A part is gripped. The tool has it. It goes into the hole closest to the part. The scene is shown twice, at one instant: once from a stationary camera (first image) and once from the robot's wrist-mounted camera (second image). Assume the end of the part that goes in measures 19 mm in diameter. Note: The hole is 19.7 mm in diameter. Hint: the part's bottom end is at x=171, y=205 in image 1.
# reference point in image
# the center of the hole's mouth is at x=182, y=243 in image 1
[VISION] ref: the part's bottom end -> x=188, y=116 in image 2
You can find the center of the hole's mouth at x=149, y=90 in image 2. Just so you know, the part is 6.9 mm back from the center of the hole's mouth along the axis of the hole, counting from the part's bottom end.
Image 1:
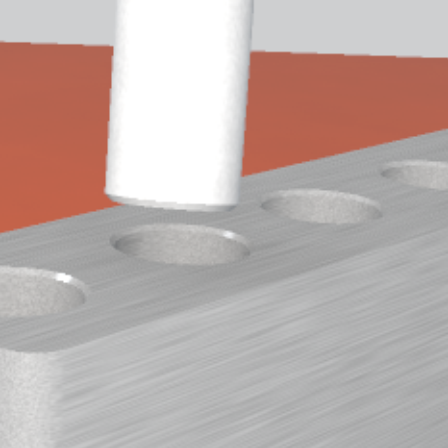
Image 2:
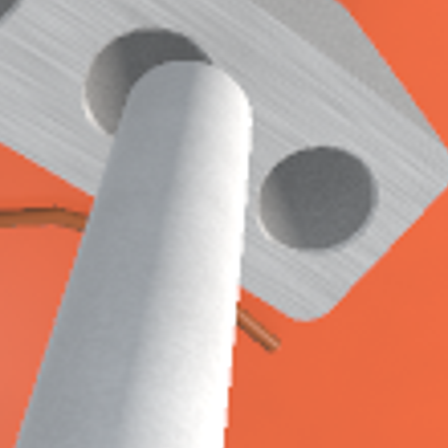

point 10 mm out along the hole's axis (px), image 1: x=185, y=176
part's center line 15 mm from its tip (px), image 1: x=178, y=97
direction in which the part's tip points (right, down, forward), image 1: [-0.09, 0.98, 0.19]
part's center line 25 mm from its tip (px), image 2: x=173, y=192
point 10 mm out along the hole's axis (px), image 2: x=156, y=117
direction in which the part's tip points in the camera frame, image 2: [0.19, -0.64, 0.74]
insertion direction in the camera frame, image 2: [-0.01, -0.66, 0.76]
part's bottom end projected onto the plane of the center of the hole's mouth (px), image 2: x=182, y=98
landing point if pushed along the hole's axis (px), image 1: x=170, y=252

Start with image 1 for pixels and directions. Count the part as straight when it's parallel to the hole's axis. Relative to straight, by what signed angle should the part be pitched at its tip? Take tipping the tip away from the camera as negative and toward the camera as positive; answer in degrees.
-11°

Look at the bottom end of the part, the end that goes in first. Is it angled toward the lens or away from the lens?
toward

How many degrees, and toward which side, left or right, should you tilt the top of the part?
2 degrees, left

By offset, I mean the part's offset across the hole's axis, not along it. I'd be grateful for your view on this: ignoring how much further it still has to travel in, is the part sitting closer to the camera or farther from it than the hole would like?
closer

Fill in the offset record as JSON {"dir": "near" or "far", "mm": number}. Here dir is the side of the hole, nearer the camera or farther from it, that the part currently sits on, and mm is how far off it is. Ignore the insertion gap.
{"dir": "near", "mm": 5}

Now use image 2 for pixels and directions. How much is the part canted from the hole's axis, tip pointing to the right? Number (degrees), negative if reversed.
11

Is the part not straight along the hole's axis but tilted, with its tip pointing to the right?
yes
